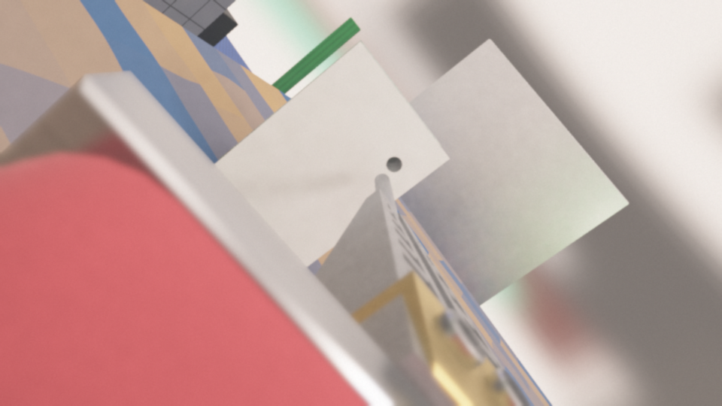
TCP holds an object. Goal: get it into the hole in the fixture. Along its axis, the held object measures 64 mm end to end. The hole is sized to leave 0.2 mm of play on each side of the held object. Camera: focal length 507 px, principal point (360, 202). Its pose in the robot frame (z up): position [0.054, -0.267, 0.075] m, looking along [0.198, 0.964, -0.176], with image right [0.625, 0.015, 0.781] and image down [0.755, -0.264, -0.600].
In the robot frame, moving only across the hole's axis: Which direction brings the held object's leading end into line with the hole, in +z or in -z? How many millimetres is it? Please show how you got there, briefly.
Move right ≈ 5.1 mm, along [0.62, 0.01, 0.78]
Move down in the image ≈ -4.5 mm, along [0.78, 0.02, -0.62]
z: 5.1 × 0.78 + -4.5 × -0.62 = 6.8 mm
Final answer: 6.8 mm +z
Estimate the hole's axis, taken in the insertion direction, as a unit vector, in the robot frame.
[-0.02, 1.00, 0.00]
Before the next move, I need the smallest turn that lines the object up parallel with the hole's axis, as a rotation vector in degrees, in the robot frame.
[0, 0, 0]
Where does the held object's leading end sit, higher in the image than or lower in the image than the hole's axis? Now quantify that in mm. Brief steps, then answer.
Tip at (382, 181), hole at (394, 164)
Gap along the axis ≈ 9.3 mm
Pushed straight in, it lands at (381, 175)
Its miss has a component of 11.0 px down in the image
Scale that way ≈ 2.45 px/mm
Offset = 11.0 / 2.45 = 4.5 mm
Final answer: 4.5 mm lower
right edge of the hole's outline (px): (402, 164)
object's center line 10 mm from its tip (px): (383, 187)
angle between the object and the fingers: 0 degrees
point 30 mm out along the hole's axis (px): (399, 182)
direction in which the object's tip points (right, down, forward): [0.00, -0.28, 0.96]
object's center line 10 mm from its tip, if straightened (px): (383, 187)
